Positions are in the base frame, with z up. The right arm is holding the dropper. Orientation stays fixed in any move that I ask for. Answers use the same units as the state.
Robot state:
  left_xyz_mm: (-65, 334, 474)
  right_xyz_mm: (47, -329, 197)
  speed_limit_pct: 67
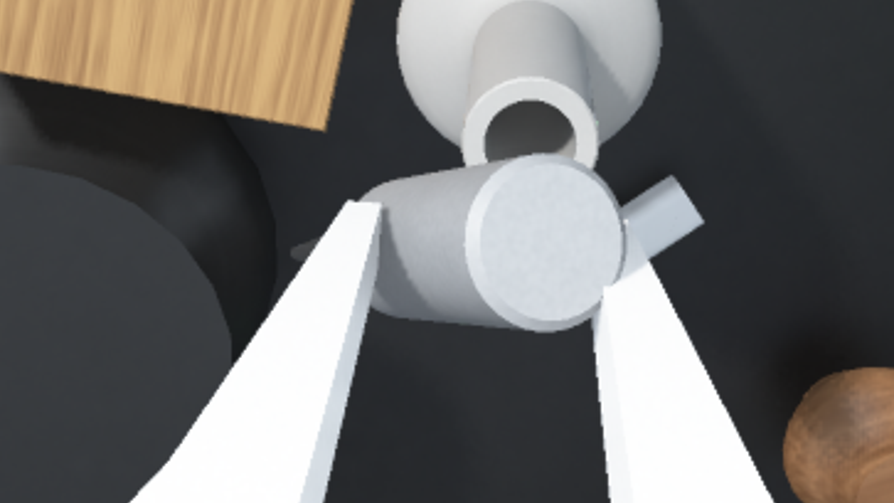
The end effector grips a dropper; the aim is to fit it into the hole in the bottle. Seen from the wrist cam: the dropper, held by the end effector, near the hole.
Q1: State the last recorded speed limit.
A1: 67%
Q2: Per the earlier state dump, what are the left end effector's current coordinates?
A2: (-65, 334, 474)
